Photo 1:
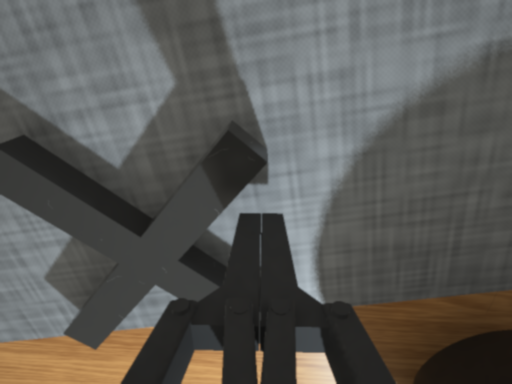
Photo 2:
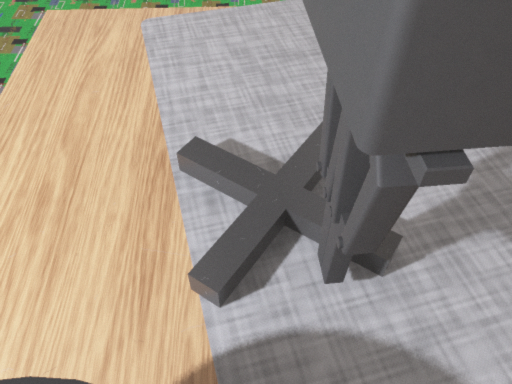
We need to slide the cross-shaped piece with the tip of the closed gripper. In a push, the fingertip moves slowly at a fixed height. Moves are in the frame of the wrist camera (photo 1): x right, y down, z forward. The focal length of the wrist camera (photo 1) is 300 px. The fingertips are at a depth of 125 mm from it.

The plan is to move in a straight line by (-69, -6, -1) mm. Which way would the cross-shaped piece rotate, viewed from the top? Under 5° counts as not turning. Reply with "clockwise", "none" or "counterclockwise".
counterclockwise

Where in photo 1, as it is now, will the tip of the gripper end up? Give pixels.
(93, 207)

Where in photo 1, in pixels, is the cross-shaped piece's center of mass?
(154, 251)

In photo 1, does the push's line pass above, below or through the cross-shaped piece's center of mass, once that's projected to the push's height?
Above it
